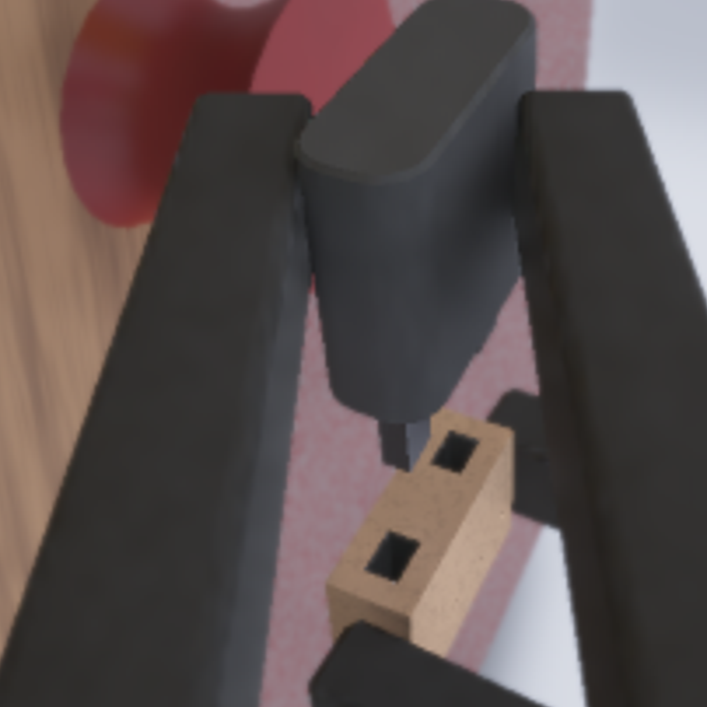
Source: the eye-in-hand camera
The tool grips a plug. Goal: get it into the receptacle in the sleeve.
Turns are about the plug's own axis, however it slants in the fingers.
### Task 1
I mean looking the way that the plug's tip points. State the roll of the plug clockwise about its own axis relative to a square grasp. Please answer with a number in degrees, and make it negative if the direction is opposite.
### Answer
26.3
